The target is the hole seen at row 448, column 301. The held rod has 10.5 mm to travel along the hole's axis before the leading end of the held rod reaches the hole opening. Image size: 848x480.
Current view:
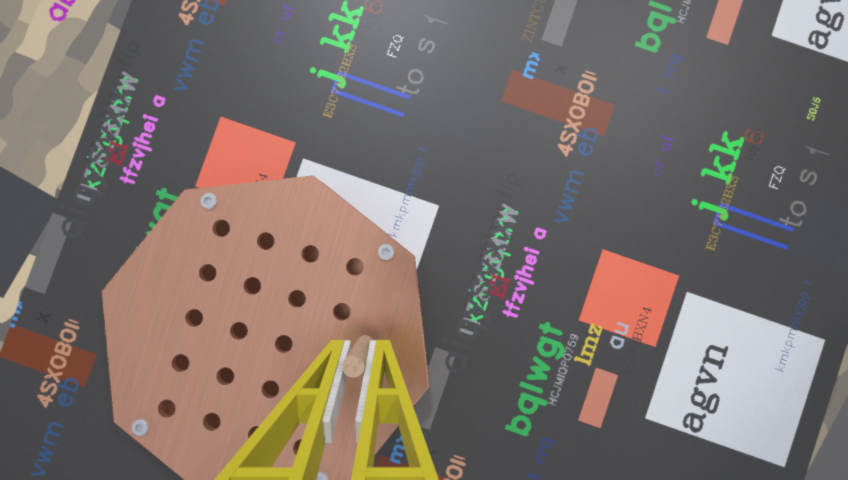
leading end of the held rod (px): (365, 344)
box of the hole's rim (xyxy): [292, 439, 310, 457]
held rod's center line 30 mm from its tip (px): (355, 362)
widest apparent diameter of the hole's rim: 18 px
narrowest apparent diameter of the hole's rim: 18 px
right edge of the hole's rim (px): (310, 448)
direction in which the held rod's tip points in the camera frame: [-0.01, 0.03, 1.00]
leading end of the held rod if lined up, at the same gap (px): (295, 459)
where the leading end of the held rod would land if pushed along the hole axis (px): (368, 339)

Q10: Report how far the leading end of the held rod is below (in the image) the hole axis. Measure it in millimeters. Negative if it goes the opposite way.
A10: -37.8
